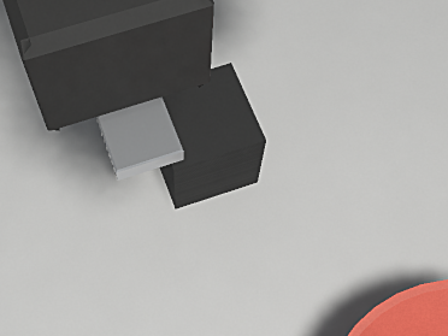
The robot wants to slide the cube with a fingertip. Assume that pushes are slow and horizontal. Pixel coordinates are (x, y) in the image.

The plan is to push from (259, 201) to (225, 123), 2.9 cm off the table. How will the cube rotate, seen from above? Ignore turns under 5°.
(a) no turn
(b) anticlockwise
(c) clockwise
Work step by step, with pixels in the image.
In the image, it goes mostly up.
The center of mass is at (202, 138). Projected to the push's height, it's at (202, 129).
The push's line passes right of the center of mass.
Pushing up, right of the center of mass, turns it counterclockwise.
Answer: b
